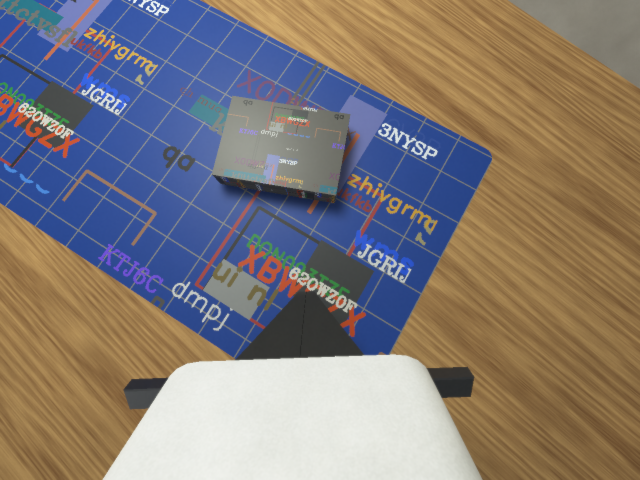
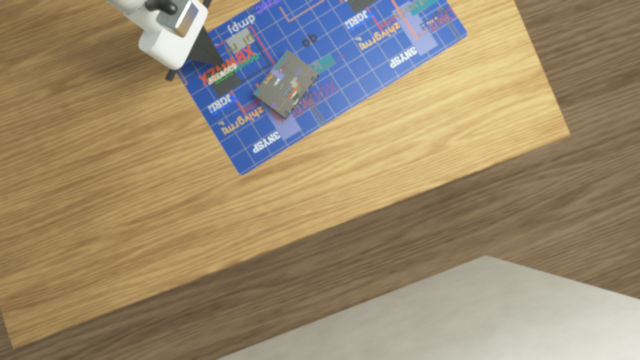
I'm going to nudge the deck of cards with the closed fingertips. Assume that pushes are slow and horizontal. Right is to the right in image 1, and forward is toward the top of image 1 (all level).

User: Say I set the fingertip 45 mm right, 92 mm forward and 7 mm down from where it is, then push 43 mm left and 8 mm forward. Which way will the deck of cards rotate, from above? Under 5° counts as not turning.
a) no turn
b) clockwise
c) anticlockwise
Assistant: a
